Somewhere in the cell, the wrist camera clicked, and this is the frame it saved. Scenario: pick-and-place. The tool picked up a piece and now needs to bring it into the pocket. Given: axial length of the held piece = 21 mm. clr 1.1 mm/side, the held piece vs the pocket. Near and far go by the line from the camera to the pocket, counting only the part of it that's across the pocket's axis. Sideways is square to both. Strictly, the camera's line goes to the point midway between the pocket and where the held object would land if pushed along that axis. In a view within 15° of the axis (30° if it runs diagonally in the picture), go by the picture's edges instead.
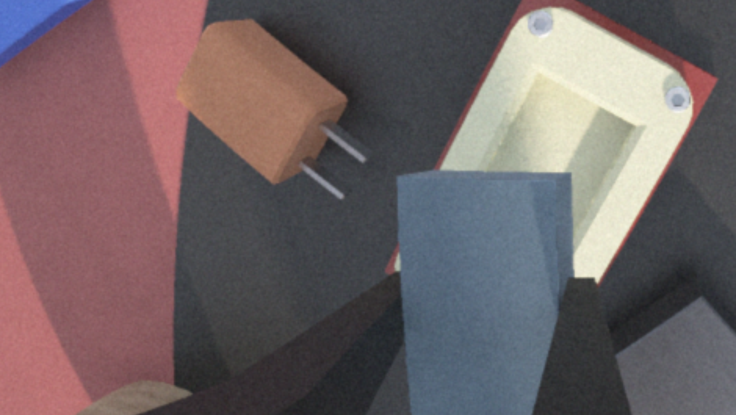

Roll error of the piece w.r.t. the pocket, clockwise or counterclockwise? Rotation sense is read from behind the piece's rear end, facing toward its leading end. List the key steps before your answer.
Across its leading end, its midline runs from x=440, y=282 to x=575, y=287
Matched to the pocket, that would run from x=447, y=249 to x=567, y=319
So it's rolled about 30° counterclockwise
=> counterclockwise
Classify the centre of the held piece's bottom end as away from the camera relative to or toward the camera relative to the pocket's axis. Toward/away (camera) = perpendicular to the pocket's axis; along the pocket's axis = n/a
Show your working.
Leading end at x=506, y=285, pocket at x=543, y=178
Gap along the axis ≈ 47.9 mm
Pushed straight in, it lands at x=538, y=208
Its miss has a component of 29.2 px away from the camera
Scale that way ≈ 3.78 px/mm
Offset = 29.2 / 3.78 = 7.7 mm
=> away
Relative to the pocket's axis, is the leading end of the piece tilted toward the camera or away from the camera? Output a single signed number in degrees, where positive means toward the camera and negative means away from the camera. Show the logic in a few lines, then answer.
Leading end at x=506, y=285
20 mm back along its center line: x=479, y=312
If it were straight, that would be at x=486, y=335
The difference has a component of 17.5 px toward the camera
At about 5.28 px/mm, that's 17.5 / 5.28 = 3.3 mm
Its rear end leans asin(3.3 / 20) = 9° that way, so its leading end points away from the camera
=> -9
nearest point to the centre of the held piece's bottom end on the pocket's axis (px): x=512, y=247
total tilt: 12°
